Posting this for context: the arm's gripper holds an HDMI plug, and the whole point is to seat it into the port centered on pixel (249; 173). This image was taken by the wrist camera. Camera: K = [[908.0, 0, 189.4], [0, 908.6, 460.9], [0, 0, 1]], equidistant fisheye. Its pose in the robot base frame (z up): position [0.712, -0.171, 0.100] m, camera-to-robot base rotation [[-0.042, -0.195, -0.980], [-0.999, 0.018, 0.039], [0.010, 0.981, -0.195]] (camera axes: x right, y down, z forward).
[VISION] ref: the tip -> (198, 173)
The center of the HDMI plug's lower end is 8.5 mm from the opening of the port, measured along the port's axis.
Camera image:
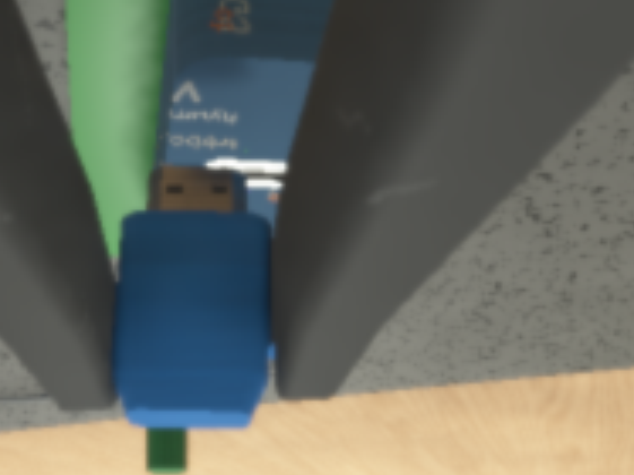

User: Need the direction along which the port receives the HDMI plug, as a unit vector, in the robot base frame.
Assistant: [0.00, 0.00, -1.00]

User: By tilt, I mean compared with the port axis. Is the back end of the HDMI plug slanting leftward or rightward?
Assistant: It slants leftward.

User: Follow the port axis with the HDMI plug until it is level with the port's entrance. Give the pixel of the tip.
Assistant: (197, 123)

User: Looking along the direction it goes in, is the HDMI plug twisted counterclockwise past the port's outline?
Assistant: Yes.

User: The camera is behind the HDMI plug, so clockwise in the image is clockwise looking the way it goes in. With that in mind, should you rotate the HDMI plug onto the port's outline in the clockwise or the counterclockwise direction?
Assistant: Rotate it in the clockwise direction.

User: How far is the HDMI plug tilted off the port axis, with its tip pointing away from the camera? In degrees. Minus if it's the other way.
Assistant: +4.9

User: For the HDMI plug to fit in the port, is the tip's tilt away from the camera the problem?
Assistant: Yes

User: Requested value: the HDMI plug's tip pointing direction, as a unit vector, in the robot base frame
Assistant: [-0.09, -0.04, -1.00]

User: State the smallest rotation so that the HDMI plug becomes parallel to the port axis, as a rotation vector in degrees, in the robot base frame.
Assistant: [2, -5, 0]

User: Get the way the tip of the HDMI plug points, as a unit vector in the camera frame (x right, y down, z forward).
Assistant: [0.04, -0.96, 0.28]

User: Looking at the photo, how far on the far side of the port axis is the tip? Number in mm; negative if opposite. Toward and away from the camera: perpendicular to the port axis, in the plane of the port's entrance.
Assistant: -16

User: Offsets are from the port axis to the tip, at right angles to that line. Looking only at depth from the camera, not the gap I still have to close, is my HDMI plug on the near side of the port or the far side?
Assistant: It's on the near side.

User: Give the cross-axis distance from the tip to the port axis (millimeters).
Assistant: 17
